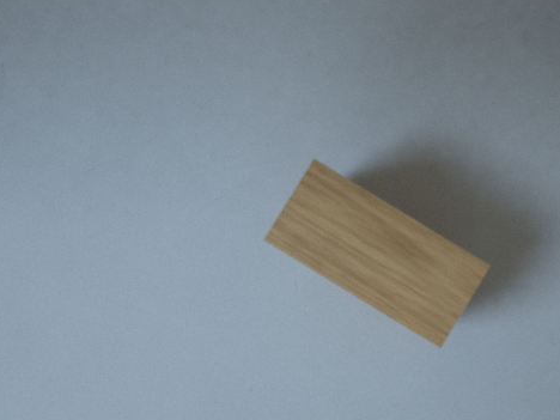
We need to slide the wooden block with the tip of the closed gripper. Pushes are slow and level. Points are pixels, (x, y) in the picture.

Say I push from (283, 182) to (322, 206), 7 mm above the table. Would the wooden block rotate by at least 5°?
No.
